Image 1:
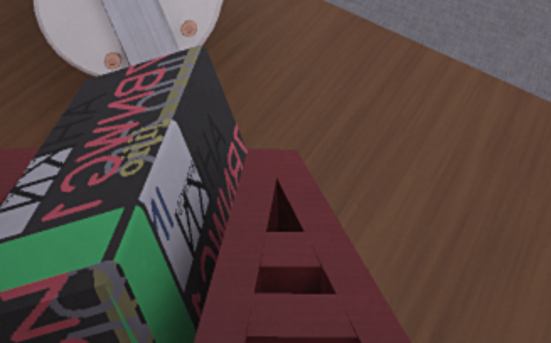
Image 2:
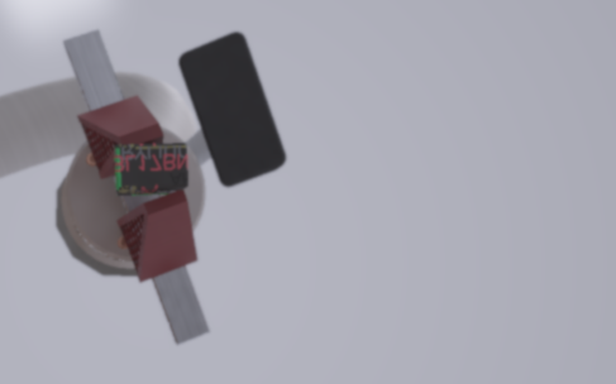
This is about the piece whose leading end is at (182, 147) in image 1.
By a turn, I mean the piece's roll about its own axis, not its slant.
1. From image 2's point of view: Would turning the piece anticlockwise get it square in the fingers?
Yes
